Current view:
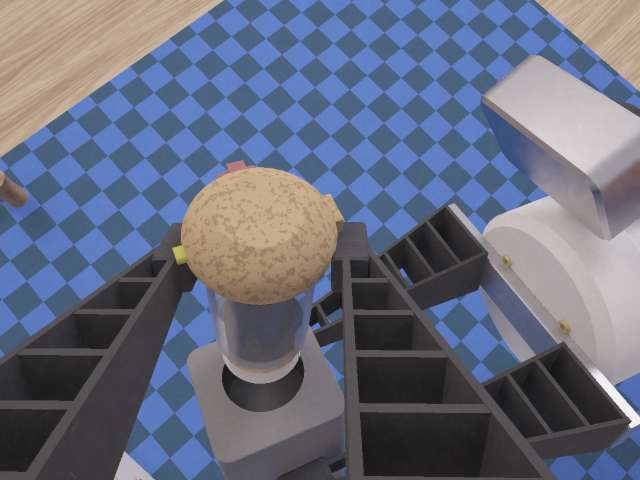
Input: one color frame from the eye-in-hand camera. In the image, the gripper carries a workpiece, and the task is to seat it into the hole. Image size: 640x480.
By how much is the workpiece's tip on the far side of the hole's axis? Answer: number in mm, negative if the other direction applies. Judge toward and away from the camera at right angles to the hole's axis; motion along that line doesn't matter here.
3.6

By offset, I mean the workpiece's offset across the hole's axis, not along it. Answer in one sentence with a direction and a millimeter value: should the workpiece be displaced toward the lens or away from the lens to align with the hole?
It should be displaced 3.6 mm toward the lens.

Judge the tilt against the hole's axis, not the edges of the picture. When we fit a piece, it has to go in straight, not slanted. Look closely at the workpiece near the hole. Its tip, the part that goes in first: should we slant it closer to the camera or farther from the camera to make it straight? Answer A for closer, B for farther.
A

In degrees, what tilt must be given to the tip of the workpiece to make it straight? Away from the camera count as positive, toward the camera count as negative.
-9°

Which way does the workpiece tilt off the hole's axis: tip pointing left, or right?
left

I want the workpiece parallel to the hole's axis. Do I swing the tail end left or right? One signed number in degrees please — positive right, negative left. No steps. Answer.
-4
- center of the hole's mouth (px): (263, 372)
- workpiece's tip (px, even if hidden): (261, 346)
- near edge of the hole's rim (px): (270, 410)
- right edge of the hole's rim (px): (303, 363)
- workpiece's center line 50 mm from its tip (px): (260, 261)
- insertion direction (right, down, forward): [0.02, 0.67, 0.75]
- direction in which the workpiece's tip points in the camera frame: [-0.08, 0.56, 0.82]
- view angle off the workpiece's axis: 23°
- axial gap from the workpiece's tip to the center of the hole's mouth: 9.7 mm
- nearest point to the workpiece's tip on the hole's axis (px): (260, 357)
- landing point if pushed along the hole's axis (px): (264, 361)
